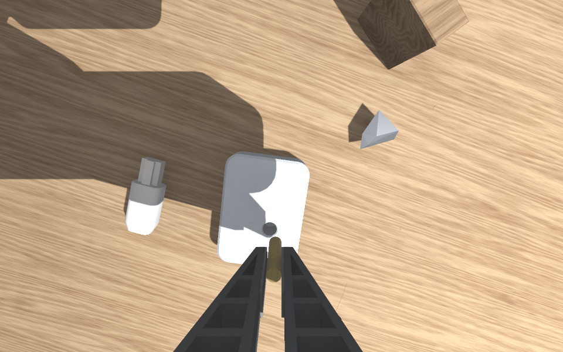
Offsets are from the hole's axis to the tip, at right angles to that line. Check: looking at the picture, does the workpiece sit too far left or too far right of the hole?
Too far right
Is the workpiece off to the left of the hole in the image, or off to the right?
It's off to the right.
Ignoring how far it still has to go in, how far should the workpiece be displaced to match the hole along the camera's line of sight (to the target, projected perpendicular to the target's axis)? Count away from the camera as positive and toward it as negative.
-4 mm
